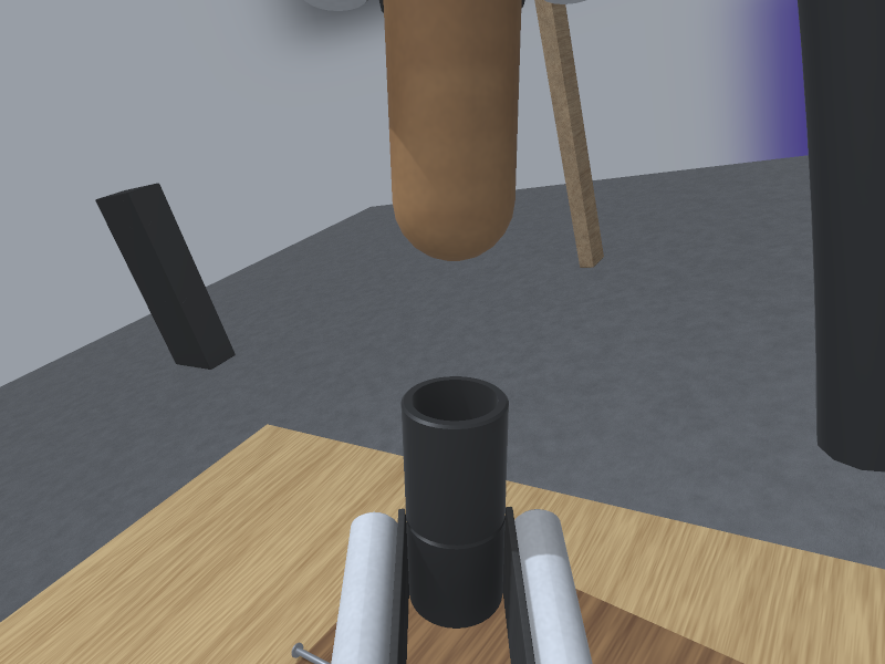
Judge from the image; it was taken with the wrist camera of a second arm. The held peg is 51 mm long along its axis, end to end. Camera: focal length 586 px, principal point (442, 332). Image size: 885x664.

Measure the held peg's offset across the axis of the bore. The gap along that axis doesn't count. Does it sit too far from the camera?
No.
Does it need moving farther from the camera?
Yes.
